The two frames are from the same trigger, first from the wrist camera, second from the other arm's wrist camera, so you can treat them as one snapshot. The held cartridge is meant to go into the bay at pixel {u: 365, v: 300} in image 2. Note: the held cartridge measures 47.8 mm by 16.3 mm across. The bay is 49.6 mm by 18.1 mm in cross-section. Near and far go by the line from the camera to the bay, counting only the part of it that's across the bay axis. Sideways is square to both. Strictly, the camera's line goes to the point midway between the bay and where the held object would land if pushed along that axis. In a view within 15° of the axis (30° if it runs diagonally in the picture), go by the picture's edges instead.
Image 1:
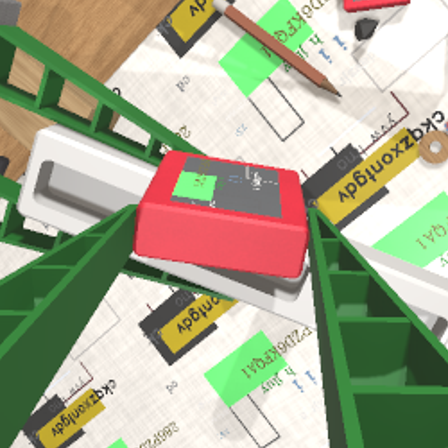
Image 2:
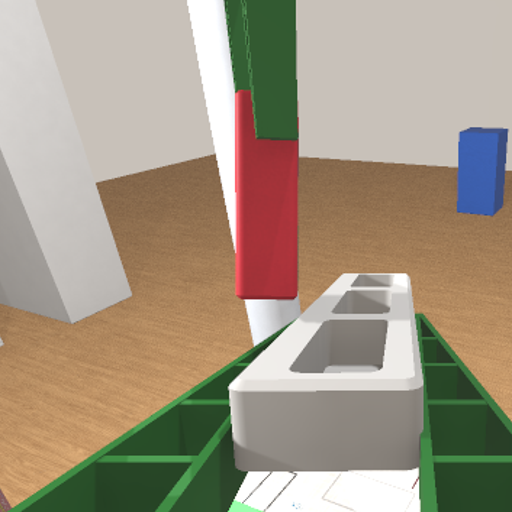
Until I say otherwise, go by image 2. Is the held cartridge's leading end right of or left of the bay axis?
Left
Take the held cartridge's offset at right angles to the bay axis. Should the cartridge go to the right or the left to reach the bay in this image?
The right
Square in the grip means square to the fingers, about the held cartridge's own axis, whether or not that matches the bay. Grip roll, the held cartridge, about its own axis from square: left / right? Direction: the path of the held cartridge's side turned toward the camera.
Left
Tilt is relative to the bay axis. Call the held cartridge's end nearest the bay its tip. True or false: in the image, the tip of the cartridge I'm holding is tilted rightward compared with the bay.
False
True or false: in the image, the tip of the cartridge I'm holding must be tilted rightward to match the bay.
True
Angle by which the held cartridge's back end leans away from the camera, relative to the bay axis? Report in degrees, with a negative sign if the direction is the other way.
+6.3
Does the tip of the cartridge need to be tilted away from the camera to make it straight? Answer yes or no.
yes
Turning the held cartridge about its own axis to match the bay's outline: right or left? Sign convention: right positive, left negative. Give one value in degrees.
-11.5
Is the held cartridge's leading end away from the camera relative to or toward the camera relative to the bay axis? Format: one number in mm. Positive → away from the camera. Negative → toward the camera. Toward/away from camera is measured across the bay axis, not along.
-10.4
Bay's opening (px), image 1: (243,261)
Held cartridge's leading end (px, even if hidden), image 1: (230,181)
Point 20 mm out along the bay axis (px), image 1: (236,282)
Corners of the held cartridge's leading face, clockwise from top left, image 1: (168,151), (296,172), (289,209), (164,189)
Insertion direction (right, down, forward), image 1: [0.06, -0.31, 0.95]
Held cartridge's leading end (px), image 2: (271,295)
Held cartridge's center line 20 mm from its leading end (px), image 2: (271,232)
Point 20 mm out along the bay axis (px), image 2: (364,242)
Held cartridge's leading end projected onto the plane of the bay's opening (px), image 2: (272,308)
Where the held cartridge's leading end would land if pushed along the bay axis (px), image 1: (232,178)
